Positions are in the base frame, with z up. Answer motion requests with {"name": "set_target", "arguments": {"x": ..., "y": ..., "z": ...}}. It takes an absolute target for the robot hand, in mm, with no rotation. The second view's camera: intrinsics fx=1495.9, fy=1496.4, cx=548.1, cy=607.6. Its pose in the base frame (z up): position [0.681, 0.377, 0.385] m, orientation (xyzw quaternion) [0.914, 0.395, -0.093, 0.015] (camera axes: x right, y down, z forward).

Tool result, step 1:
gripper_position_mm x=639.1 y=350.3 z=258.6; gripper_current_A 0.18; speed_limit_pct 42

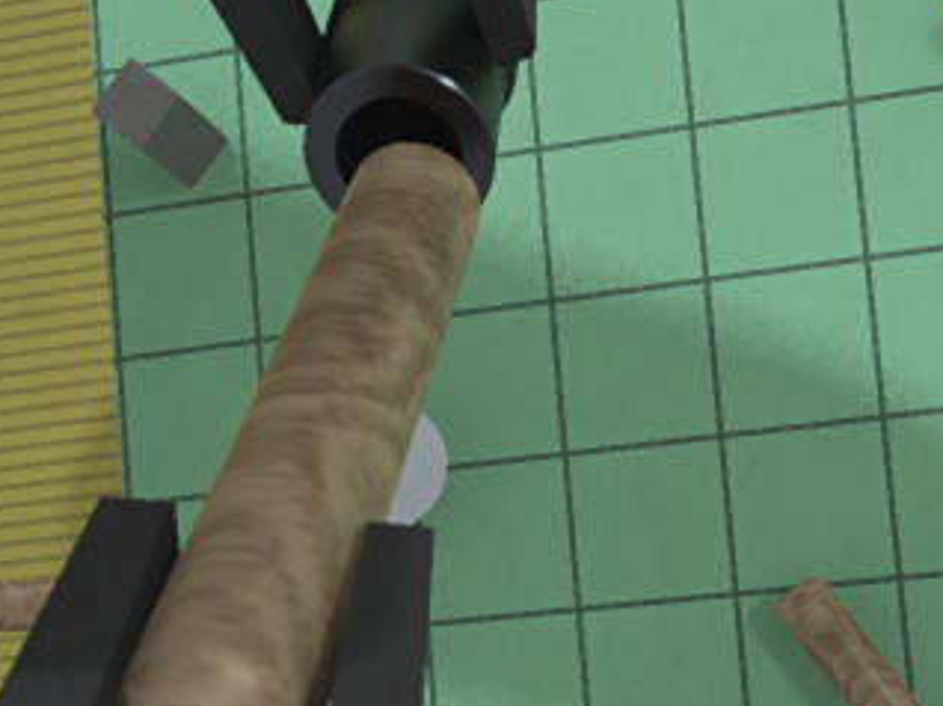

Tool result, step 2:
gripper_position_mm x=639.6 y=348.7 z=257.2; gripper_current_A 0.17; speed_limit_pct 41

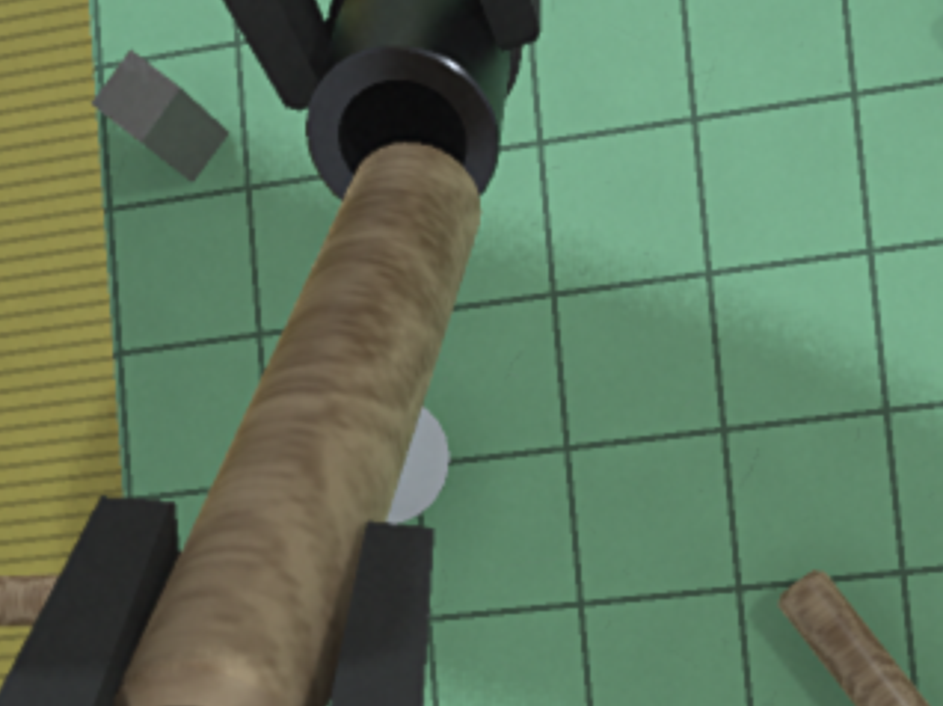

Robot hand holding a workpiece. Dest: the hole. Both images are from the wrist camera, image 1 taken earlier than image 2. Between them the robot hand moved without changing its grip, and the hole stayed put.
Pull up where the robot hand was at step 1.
x=639.1 y=350.3 z=258.6
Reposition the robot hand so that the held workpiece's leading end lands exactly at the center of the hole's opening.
{"name": "set_target", "arguments": {"x": 630.7, "y": 352.2, "z": 252.2}}
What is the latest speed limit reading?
41%
